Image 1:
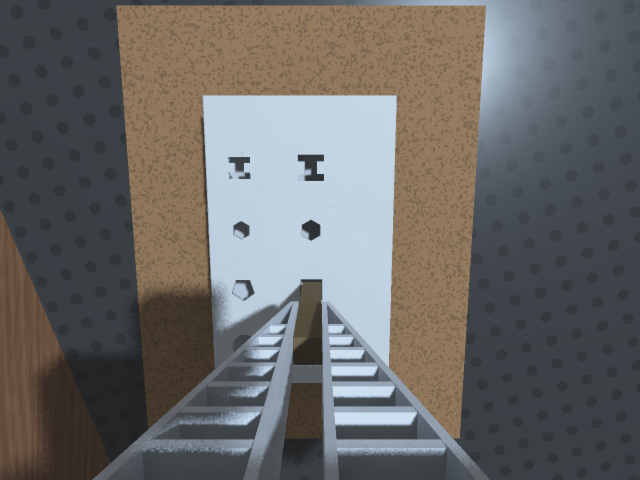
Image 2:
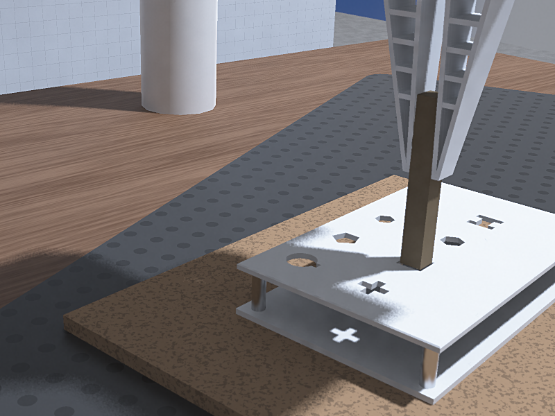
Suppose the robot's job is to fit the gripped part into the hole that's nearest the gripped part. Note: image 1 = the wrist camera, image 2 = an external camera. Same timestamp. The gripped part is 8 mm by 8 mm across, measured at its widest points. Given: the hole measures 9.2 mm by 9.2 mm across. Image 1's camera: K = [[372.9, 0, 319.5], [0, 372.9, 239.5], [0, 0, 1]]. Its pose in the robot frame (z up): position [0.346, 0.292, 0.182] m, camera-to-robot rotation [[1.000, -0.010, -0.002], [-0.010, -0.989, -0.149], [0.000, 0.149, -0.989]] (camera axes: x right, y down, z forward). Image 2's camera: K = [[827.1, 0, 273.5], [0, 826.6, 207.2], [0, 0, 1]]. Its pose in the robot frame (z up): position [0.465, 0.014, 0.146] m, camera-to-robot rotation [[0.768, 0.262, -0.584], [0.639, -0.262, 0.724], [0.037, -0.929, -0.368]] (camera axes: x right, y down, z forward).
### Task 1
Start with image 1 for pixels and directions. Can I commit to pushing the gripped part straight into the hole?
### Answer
Yes. It's lined up and straight, so push it straight in.
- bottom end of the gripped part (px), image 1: (312, 290)
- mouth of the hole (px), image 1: (311, 289)
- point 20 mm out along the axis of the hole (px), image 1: (310, 304)
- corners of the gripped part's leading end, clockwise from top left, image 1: (302, 281), (321, 281), (321, 299), (302, 299)
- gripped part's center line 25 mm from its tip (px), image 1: (310, 309)
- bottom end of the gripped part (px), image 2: (415, 263)
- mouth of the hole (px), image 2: (415, 262)
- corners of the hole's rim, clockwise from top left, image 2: (397, 262), (411, 254), (433, 262), (420, 271)
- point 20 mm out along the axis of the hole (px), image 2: (421, 208)
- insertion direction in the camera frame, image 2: [-0.04, 0.93, 0.37]
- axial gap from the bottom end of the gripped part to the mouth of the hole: 0.2 mm
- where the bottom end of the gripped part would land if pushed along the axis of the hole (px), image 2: (415, 263)
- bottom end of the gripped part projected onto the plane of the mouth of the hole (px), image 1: (312, 290)

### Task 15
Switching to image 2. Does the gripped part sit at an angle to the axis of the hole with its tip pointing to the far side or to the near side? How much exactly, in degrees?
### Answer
0°
